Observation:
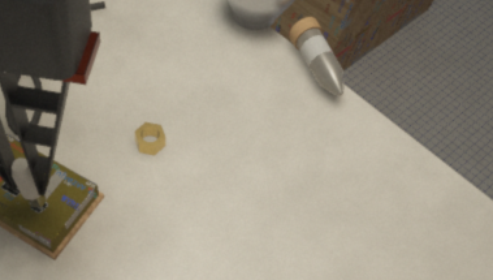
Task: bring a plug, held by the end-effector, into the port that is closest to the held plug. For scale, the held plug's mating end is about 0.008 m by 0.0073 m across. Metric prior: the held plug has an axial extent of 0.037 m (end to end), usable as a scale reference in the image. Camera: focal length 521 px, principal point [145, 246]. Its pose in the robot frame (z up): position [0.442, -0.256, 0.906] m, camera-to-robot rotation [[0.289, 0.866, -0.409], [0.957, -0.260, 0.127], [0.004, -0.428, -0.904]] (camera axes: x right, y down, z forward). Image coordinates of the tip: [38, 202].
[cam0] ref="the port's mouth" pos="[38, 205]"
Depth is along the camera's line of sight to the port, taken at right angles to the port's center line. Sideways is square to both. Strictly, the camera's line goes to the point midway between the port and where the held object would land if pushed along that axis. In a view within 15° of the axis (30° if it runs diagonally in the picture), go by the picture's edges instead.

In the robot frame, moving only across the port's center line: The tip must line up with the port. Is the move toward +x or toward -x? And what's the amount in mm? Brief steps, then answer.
Move to the right ≈ -0.6 mm, along [-0.09, 1.00, 0.00]
Move further from the camera ≈ -0.3 mm, along [-1.00, -0.09, 0.00]
x: -0.6 × -0.09 + -0.3 × -1.0 = 0.4 mm
Answer: 0.4 mm +x

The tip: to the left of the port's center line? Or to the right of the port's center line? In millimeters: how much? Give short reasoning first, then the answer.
Tip at [38, 202], port at [38, 205]
Gap along the axis ≈ 3.1 mm
Pushed straight in, it lands at [39, 204]
Its miss has a component of 0.9 px to the right
Scale that way ≈ 1.63 px/mm
Offset = 0.9 / 1.63 = 0.6 mm
Answer: 0.6 mm right

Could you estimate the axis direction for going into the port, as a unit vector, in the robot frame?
[0.00, 0.00, -1.00]

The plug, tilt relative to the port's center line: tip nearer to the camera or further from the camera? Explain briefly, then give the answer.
If it were straight, the plug would be seen about 32° from end-on
It's seen about 38° from end-on
Its back end leans 38 - 32 = 6° further from the camera, so its tip points nearer to the camera
Answer: nearer

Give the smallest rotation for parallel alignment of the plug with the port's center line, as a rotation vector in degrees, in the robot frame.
[-5, 6, 0]

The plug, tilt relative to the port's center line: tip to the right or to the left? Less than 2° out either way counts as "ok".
right

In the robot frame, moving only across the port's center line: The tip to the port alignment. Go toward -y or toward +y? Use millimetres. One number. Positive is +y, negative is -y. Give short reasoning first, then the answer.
Move to the right ≈ -0.6 mm, along [-0.09, 1.00, 0.00]
Move further from the camera ≈ -0.3 mm, along [-1.00, -0.09, 0.00]
y: -0.6 × 1.0 + -0.3 × -0.09 = -0.6 mm
Answer: -0.6
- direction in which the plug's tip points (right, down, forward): [0.10, 0.49, 0.87]
